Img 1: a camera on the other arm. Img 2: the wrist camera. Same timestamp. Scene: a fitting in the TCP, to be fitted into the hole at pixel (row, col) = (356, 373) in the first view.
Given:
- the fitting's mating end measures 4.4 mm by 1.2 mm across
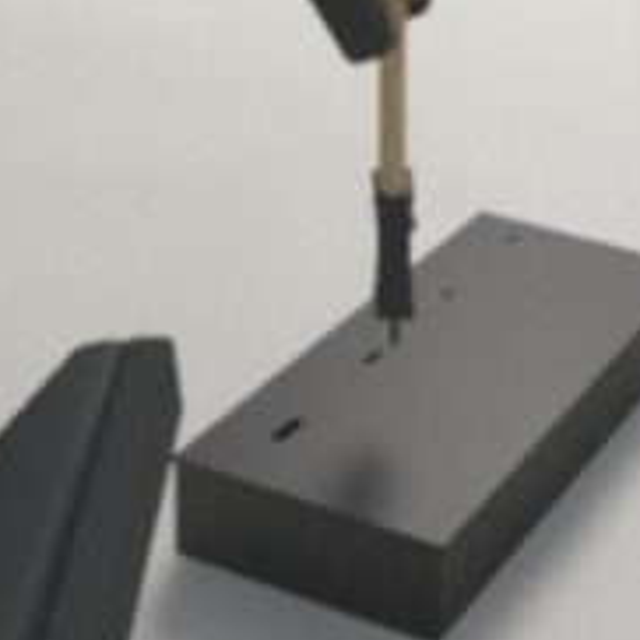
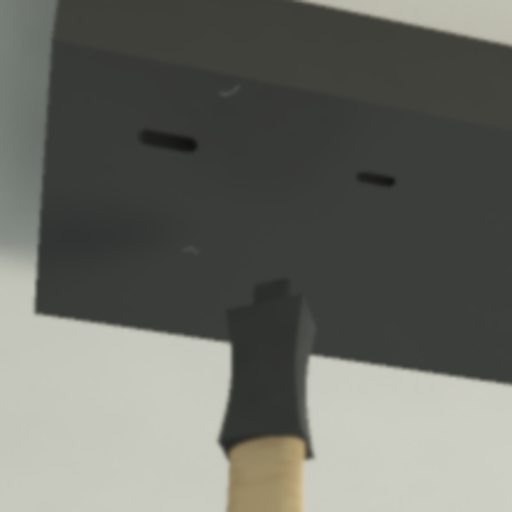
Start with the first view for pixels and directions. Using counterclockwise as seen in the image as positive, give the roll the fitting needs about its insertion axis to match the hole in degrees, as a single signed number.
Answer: -30

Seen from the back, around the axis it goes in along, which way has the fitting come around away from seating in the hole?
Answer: Counterclockwise

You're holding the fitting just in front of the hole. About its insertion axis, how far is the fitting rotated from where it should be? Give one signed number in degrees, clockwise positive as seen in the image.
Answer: -30°

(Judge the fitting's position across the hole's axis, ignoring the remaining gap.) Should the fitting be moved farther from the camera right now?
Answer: Yes

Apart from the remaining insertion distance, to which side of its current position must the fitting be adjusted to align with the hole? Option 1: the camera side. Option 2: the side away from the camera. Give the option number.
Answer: 2

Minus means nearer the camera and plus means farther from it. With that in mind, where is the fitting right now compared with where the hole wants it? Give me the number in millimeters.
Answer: -12.8 mm

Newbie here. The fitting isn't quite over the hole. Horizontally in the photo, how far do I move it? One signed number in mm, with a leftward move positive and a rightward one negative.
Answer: +2.8 mm

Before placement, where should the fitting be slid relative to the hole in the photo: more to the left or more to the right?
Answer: It should be slid more to the left.

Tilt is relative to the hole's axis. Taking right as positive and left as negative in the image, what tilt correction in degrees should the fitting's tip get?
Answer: -3°

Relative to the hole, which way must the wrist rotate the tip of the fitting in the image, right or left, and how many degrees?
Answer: Left, 3 degrees
